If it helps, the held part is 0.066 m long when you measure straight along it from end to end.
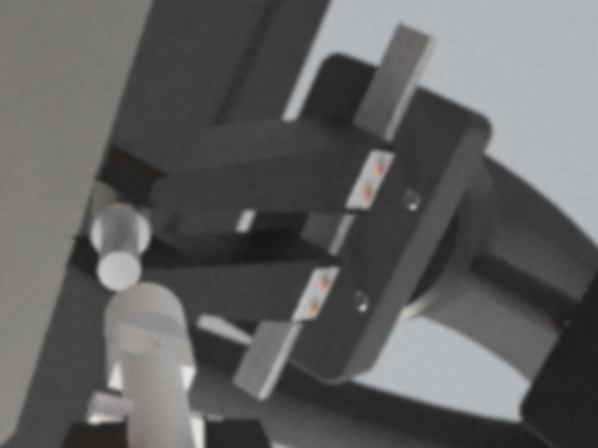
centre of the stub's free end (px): [119, 271]
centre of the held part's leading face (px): [144, 318]
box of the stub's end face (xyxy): [98, 252, 139, 290]
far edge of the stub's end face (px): [119, 290]
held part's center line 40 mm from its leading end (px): [158, 427]
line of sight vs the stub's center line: 23.0°
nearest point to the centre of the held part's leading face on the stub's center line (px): [118, 291]
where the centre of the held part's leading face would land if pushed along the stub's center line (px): [143, 297]
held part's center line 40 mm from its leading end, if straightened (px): [146, 428]
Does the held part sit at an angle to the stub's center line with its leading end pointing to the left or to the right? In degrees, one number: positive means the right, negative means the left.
-2.6
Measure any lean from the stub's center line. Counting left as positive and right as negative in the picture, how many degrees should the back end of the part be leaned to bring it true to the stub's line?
2.6°
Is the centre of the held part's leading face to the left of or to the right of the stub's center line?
right
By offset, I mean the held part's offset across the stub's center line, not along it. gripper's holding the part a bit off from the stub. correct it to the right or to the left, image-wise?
to the left
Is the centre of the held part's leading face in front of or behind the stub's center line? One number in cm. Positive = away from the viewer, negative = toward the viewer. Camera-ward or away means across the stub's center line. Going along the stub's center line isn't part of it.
0.55
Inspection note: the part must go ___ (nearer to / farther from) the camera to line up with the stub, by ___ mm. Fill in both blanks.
Nearer to, 5.5 mm
